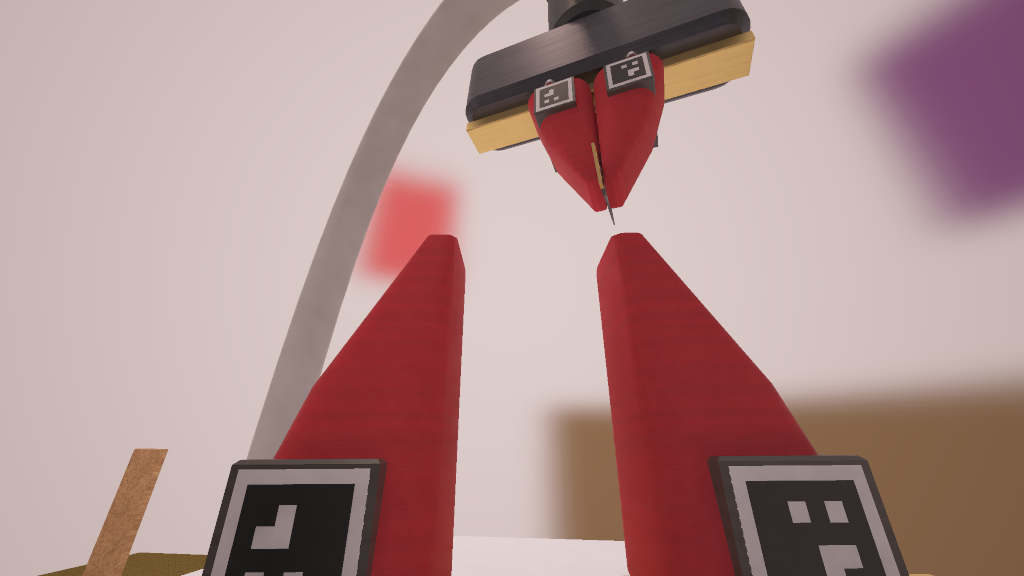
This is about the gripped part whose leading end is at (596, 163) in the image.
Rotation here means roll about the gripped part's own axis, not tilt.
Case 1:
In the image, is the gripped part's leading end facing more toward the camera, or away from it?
toward
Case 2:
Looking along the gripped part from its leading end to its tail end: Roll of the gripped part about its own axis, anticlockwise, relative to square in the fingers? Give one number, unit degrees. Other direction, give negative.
+3
